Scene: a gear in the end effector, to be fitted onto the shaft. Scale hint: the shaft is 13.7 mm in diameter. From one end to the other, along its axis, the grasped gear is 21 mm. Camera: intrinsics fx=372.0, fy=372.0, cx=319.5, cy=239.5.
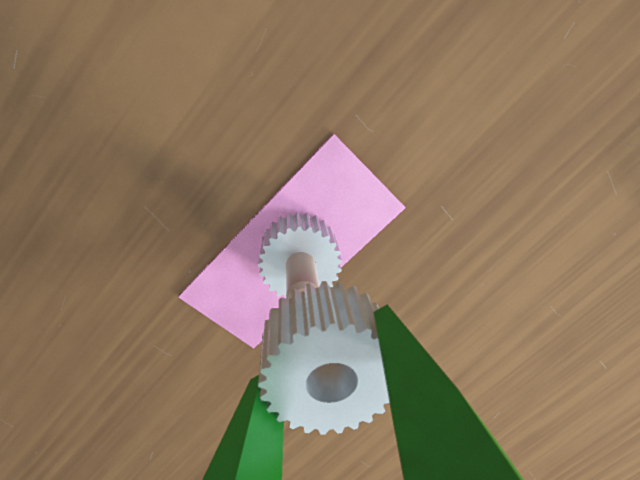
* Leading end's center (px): (324, 333)
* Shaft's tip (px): (303, 299)
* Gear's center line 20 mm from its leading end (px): (331, 381)
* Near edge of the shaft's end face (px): (302, 288)
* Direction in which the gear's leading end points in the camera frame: [-0.09, -0.41, 0.91]
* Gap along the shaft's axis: 29 mm
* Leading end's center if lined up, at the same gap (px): (308, 347)
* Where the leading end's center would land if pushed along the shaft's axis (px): (316, 287)

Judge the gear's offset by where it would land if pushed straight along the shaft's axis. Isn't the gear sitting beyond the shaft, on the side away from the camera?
No

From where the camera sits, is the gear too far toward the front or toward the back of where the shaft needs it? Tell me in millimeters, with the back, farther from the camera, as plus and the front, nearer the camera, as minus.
-4 mm

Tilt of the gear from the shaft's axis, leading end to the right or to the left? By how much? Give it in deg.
0°
